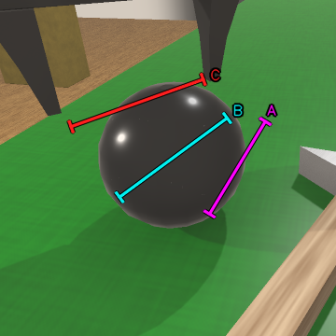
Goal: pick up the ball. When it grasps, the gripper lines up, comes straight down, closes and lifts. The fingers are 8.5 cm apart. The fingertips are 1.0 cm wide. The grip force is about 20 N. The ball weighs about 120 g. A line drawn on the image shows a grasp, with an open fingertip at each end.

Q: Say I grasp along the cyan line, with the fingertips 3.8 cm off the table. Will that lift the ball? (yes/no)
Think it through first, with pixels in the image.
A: Open fingertips: (119, 197) and (227, 118)
Way in: clear.
The fingers overlap it by 3.5 cm from their tips.
Width at the pads: 7.2 cm
Once gripped, the pads press on it about 10° from head-on.
Weight: about 120 g
Center of mass: (175, 153), 0.4 cm horizontally from the middle of where it's gripped
The pads can hold that.
Answer: yes
